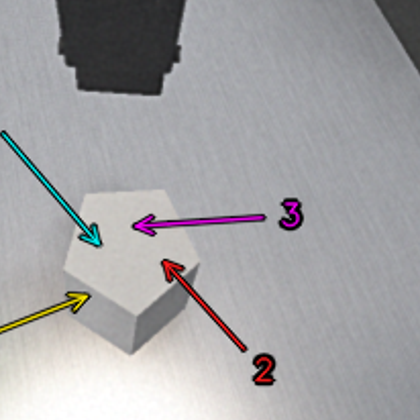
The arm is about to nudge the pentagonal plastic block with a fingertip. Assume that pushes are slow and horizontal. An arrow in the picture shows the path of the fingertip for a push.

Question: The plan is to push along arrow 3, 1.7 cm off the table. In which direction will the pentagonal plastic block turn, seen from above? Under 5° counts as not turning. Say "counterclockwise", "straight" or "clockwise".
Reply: counterclockwise
